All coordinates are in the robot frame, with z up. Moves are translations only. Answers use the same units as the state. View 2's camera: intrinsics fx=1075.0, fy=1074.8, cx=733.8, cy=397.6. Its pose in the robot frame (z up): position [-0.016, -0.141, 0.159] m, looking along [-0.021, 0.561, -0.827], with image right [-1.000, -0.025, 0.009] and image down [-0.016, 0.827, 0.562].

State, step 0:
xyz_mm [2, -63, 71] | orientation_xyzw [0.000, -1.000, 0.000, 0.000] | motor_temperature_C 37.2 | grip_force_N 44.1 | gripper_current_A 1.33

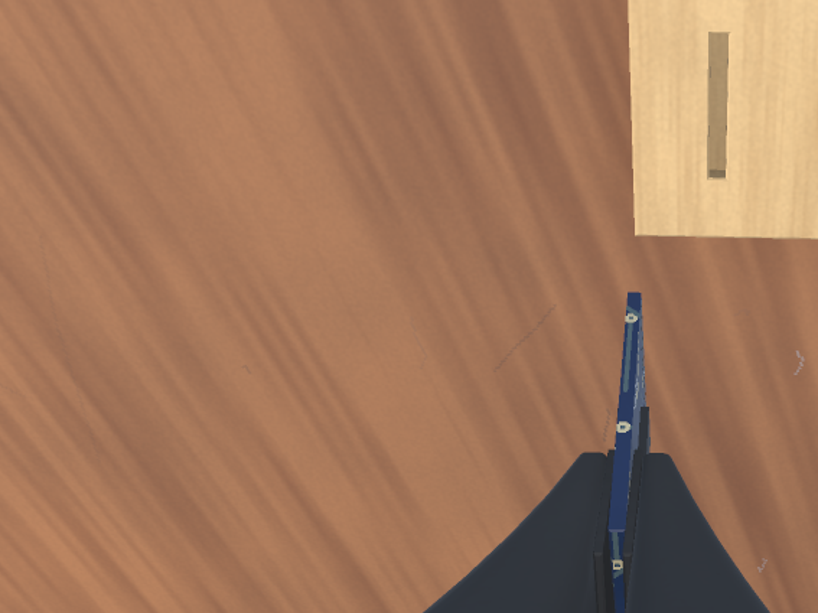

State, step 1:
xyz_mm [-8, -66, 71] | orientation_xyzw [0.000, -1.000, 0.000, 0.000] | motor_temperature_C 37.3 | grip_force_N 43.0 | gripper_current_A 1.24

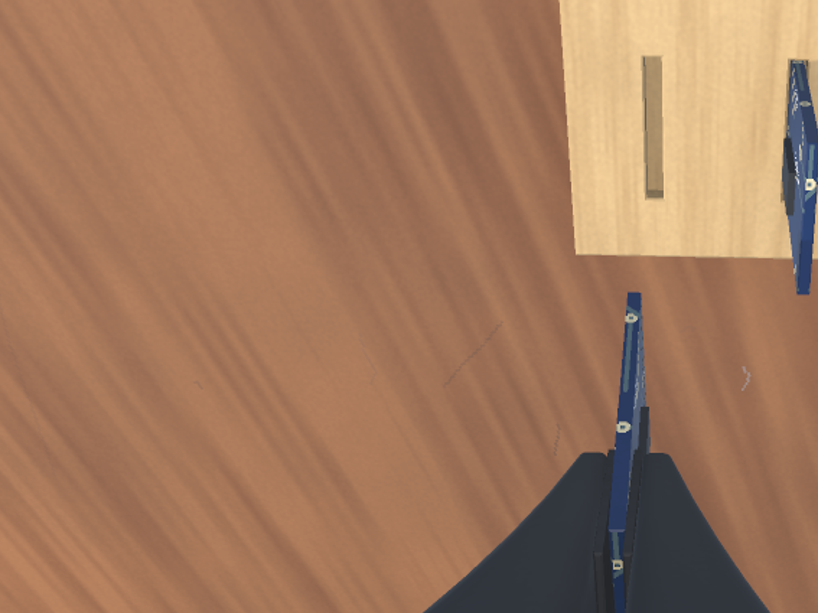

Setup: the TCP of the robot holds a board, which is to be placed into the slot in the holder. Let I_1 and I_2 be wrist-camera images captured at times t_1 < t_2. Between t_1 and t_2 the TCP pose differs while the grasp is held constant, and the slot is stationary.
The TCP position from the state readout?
[-8, -66, 71]
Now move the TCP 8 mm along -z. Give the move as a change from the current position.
[0, 0, -8]
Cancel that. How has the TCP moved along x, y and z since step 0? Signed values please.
[-10, -3, 0]
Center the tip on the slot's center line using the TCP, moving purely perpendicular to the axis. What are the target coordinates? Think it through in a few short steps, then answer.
Now at [-8, -66, 71]
Move by [0, -15, 0]
x: -8 + 0 = -8
y: -66 - 15 = -81
z: 71 + 0 = 71
Final answer: [-8, -81, 71]
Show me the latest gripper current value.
1.24 A
